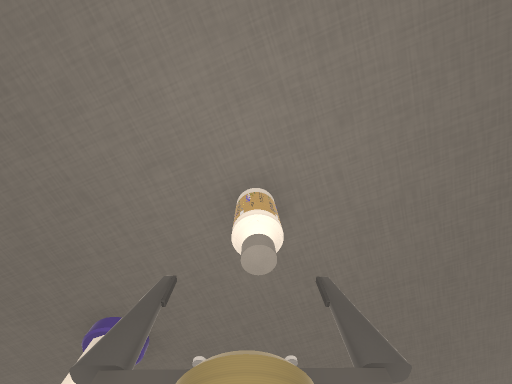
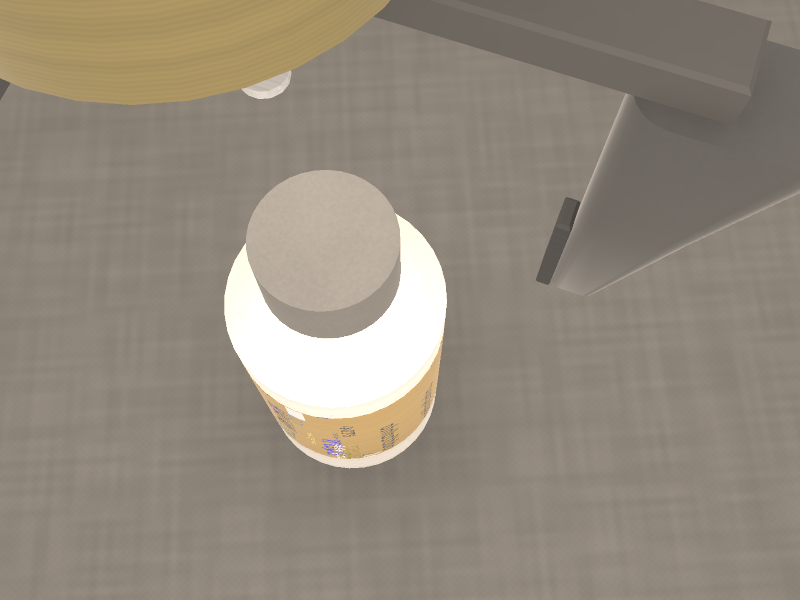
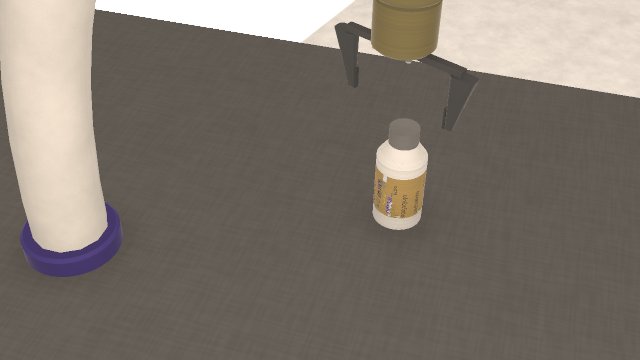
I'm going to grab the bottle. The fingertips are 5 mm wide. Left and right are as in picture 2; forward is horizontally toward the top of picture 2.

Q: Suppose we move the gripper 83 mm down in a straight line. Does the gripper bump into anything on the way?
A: Yes.
